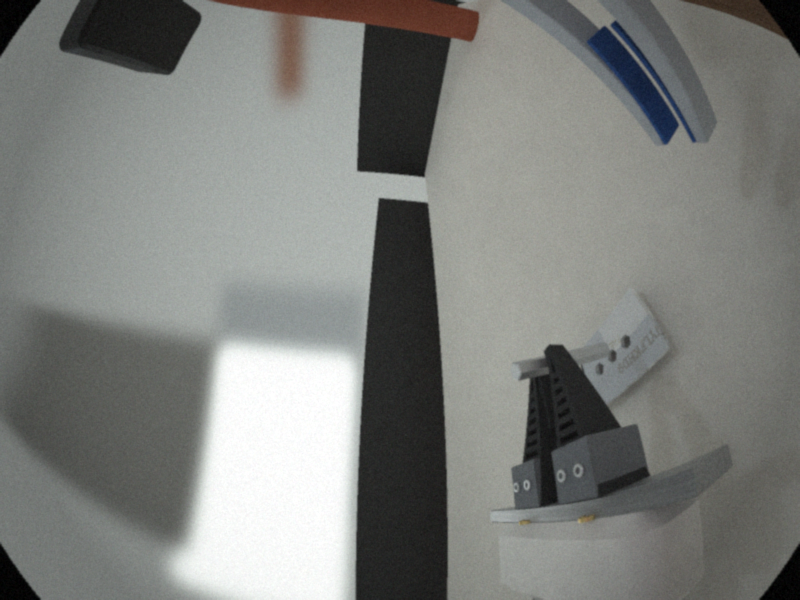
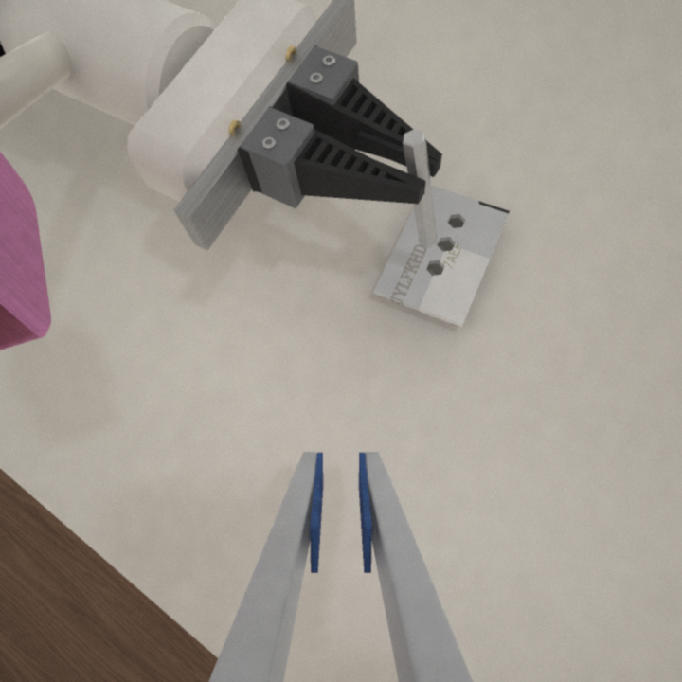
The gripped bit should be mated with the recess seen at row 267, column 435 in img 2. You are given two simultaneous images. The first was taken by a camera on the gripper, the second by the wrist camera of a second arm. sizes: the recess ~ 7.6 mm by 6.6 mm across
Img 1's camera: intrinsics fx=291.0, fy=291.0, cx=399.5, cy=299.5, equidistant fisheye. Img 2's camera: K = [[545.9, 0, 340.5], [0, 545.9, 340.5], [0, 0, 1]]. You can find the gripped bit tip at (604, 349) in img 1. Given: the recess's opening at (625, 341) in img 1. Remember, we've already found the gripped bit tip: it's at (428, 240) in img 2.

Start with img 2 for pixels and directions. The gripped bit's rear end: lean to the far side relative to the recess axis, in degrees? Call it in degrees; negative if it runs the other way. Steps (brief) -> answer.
If it were straight, the gripped bit would be seen about 32° from end-on
It's seen about 36° from end-on
Its rear end leans 36 - 32 = 4° to the far side, so its leading end points to the near side
=> +4

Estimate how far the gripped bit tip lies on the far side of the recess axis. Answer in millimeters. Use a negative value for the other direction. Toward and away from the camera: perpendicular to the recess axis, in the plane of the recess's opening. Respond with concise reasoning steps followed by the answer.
Img 2: leading end at (428, 240), recess at (435, 267)
Img 1: leading end at (604, 349), recess at (625, 341)
Let g be the gap along the axis, d the offset away from img 2's camera, and s the offset to the right in img 2
s ≈ -4.2 mm
In img 2 it looks 9.6 mm out along the axis: 0.48 g + 0.88 d + 0.02 s = 9.6
In img 1 it looks 3.3 mm across the axis (down is positive): 0.79 d - 0.62 s = 3.3
Solving: g = 18.6 mm, d = 0.9 mm
=> +0.9

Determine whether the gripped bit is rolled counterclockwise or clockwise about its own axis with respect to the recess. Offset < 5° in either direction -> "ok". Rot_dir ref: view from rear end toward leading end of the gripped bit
Counterclockwise

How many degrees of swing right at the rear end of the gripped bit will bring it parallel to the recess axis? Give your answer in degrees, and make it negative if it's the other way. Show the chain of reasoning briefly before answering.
Leading end at (428, 240)
50 mm back along its center line: (413, 138)
If it were straight, that would be at (441, 147)
The difference has a component of 28.7 px left
At about 3.5 px/mm, that's 28.7 / 3.5 = 8.2 mm
Its rear end leans asin(8.2 / 50) = 9° that way, so its leading end points right
=> +9

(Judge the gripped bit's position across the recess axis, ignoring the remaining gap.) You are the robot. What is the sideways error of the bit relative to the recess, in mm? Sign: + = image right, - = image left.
-4.2 mm

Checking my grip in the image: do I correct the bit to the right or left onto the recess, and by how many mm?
Right, 4.2 mm
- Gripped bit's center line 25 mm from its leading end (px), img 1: (566, 359)
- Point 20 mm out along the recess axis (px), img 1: (598, 342)
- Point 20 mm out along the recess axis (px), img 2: (439, 241)
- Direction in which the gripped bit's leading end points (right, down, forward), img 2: [0.22, 0.43, 0.87]
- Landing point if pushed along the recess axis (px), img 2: (425, 264)
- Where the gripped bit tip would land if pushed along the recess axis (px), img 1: (629, 348)

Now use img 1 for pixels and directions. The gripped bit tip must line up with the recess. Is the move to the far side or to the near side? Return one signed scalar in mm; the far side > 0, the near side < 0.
+2.7

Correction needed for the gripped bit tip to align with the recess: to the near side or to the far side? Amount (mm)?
2.7 mm to the far side
